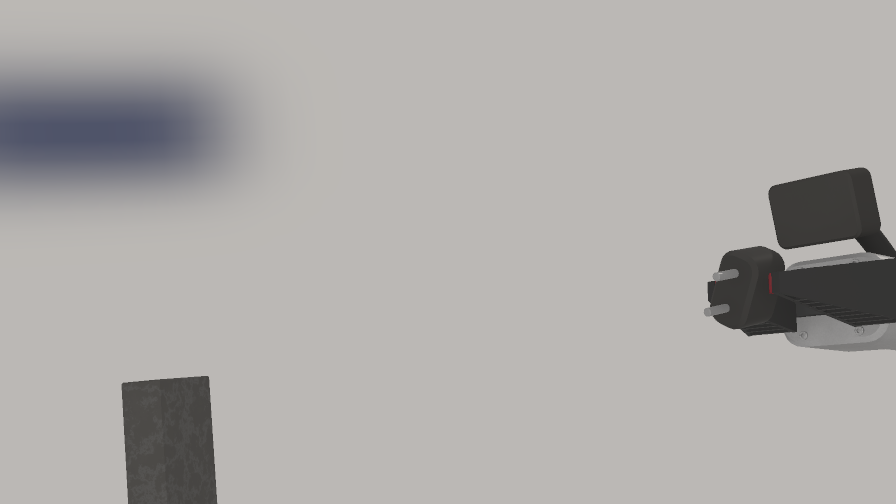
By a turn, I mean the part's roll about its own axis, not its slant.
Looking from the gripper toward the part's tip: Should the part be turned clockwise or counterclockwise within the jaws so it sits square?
clockwise
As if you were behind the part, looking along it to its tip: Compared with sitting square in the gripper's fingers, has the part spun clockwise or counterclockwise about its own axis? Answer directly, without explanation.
counterclockwise
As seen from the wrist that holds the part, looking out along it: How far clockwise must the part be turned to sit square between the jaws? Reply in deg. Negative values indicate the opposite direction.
+29
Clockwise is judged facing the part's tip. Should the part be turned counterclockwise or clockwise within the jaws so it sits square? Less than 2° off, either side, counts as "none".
counterclockwise
